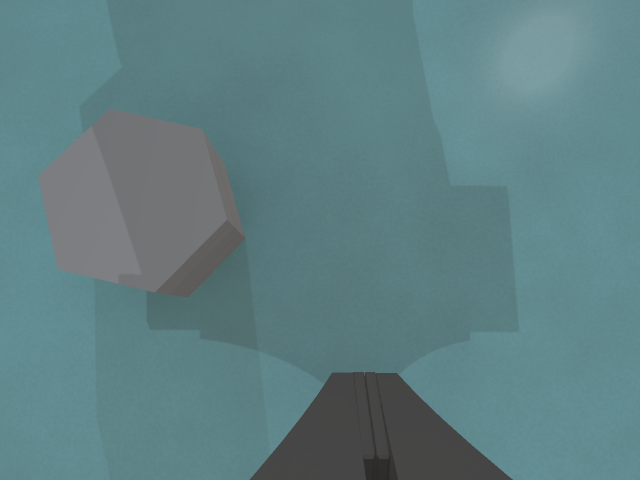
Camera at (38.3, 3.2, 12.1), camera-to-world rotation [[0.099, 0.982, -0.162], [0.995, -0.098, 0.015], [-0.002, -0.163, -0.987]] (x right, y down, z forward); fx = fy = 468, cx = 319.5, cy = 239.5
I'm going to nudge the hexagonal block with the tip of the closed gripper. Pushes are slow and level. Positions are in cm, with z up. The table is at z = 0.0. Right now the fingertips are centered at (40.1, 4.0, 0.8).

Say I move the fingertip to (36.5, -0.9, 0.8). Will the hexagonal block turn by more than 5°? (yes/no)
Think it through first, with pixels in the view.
The push goes from (363, 391) to (143, 260).
In the view, it goes mostly left.
The center of mass is at (152, 210). Projected to the push's height, it's at (158, 214).
The push's line passes below the center of mass.
Pushing left, below the center of mass, turns it clockwise.
Answer: yes

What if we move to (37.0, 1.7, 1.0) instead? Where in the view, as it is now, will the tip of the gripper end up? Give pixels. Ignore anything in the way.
(251, 268)
